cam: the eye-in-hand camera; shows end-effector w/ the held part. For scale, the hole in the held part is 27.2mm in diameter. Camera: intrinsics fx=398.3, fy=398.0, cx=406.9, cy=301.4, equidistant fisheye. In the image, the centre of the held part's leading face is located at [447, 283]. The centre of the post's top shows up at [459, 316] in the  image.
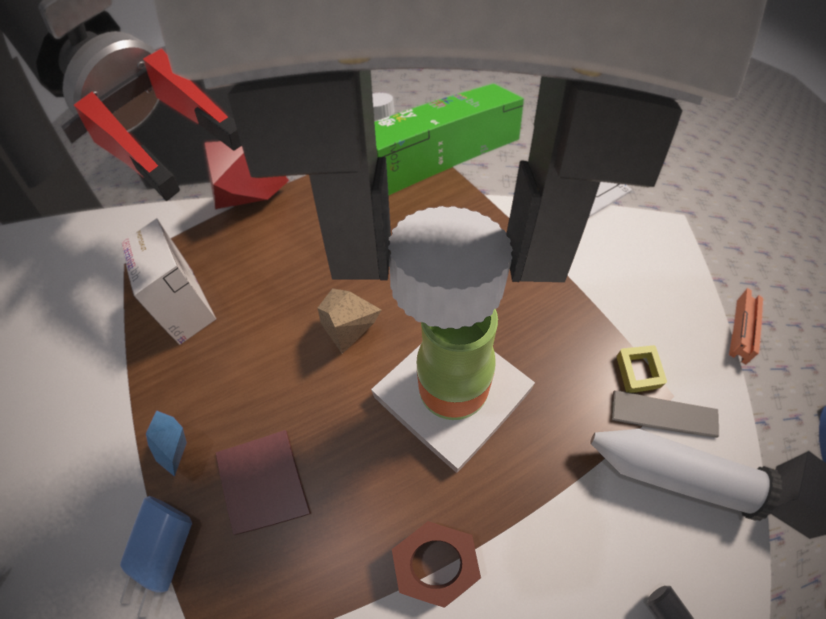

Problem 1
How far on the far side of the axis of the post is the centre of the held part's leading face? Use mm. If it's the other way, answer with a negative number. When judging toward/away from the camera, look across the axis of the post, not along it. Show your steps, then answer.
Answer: Leading end at [447, 283], post at [459, 316]
Gap along the axis ≈ 23.2 mm
Pushed straight on, it lands at [446, 326]
Its miss has a component of 10.0 px towards the camera
Scale that way ≈ 2.51 px/mm
Offset = 10.0 / 2.51 = 4.0 mm
Final answer: -4.0

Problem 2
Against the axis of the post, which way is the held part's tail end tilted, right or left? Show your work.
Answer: Leading end at [447, 283]
10 mm back along its center line: [449, 257]
If it were straight, that would be at [447, 260]
The difference has a component of 1.9 px right
At about 3.75 px/mm, that's 1.9 / 3.75 = 0.5 mm
Its tail end leans asin(0.5 / 10) = 3° that way, so its leading end points left
Final answer: Right

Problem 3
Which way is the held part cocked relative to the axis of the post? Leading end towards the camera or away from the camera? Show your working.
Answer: If it were straight, the held part would be seen about 38° from end-on
It's seen about 43° from end-on
Its tail end leans 43 - 38 = 5° away from the camera, so its leading end points towards the camera
Final answer: Towards

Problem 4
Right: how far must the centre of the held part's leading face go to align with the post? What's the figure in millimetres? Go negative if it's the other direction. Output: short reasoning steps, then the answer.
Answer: Leading end at [447, 283], post at [459, 316]
Gap along the axis ≈ 23.2 mm
Pushed straight on, it lands at [446, 326]
Its miss has a component of 12.6 px left
Scale that way ≈ 2.98 px/mm
Offset = 12.6 / 2.98 = 4.2 mm
Final answer: 4.2

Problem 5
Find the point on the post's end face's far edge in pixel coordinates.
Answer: [460, 287]

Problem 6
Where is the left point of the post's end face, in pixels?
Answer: [422, 315]

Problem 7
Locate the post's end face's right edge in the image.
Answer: [496, 318]

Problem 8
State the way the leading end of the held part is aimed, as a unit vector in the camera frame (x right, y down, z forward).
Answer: [0.01, 0.65, 0.76]
